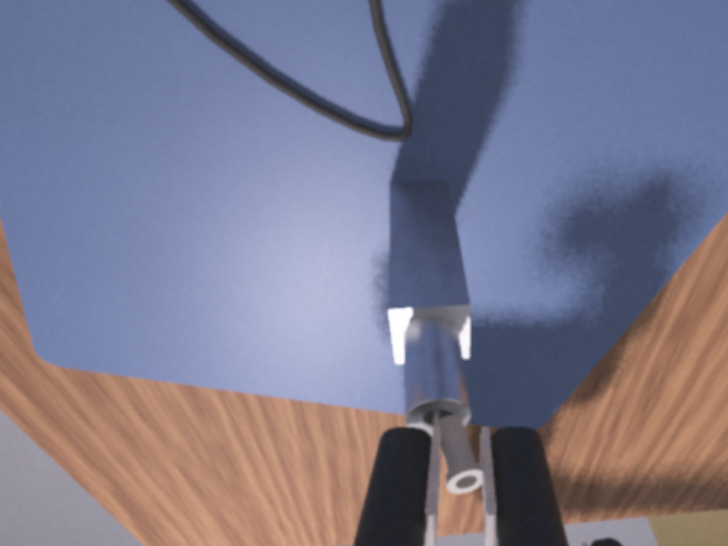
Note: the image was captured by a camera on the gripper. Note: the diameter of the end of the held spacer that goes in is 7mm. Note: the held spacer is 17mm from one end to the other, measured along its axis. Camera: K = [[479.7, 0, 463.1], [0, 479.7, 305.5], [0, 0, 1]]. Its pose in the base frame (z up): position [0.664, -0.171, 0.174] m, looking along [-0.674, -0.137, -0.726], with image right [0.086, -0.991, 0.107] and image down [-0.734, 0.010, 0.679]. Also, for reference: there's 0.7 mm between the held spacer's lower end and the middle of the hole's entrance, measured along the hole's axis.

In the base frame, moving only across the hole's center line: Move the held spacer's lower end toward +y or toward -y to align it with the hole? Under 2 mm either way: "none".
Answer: +y
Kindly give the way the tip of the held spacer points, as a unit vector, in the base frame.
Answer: [-0.07, 0.16, -0.99]
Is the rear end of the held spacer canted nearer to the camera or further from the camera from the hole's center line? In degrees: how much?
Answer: 3 degrees nearer
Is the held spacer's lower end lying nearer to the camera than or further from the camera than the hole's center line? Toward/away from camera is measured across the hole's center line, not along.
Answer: further
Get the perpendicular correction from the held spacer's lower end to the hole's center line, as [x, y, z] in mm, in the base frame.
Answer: [1.2, 2.8, 0.0]
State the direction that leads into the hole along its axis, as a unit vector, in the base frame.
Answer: [0.00, 0.00, -1.00]
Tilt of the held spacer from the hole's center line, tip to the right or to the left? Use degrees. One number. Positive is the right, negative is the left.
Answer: -9
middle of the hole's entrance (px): (438, 419)
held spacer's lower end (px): (448, 424)
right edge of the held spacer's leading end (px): (461, 420)
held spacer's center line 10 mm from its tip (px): (458, 456)
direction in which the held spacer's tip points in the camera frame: [-0.27, -0.62, 0.74]
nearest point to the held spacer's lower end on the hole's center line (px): (438, 421)
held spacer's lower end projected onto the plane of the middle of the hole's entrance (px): (448, 421)
